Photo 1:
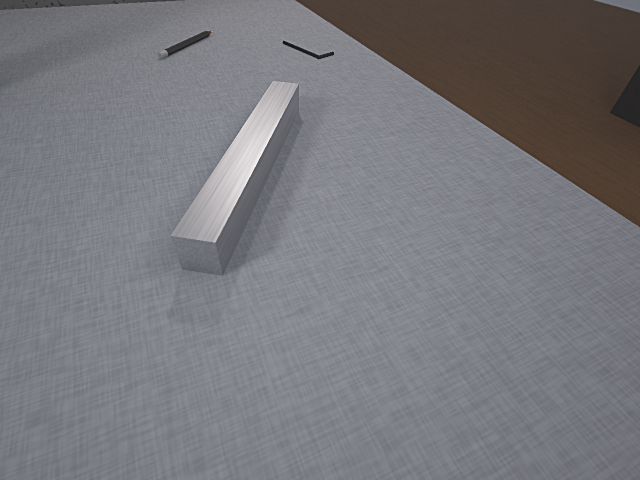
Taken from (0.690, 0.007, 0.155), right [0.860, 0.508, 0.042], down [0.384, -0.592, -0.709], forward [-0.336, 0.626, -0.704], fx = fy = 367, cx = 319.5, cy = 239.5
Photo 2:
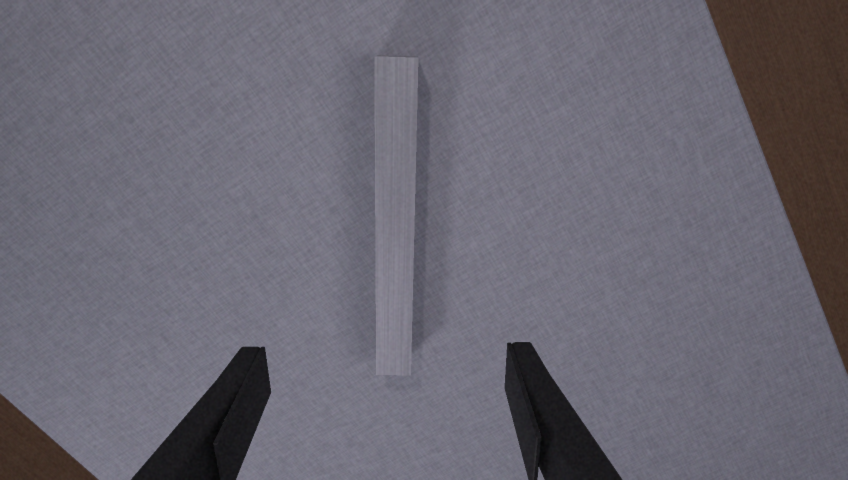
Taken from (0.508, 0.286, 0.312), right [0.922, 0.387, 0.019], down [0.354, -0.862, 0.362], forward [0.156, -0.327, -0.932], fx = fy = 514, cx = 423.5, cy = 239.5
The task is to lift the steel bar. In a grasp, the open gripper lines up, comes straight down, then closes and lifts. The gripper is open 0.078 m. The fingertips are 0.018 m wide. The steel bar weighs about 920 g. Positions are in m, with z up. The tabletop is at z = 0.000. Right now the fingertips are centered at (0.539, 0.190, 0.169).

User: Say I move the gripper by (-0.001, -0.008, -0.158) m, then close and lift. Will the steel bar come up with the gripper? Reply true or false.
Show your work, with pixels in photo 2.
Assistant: Open fingertips: (330, 227) and (456, 226)
Their height above the table: 0.012 m
Way in: clear.
The fingers overlap it by 0.014 m from their tips.
Width at the pads: 0.023 m
Once gripped, the pads press on it head-on.
Weight: about 920 g
Center of mass: (395, 227), 0.001 m horizontally from the middle of where it's gripped
The pads can hold that.
Answer: true

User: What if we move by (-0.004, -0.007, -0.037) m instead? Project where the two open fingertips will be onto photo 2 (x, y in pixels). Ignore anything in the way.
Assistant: (277, 325) and (472, 322)

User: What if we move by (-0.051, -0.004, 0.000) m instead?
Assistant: (106, 328) and (354, 324)

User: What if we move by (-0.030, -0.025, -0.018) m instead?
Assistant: (183, 367) and (395, 363)

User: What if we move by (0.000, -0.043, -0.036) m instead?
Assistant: (261, 397) and (447, 394)

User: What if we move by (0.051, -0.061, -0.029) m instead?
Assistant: (359, 475) and (537, 471)

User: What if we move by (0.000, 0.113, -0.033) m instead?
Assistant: (398, 29) and (644, 27)

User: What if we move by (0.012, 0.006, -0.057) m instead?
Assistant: (334, 288) and (515, 285)
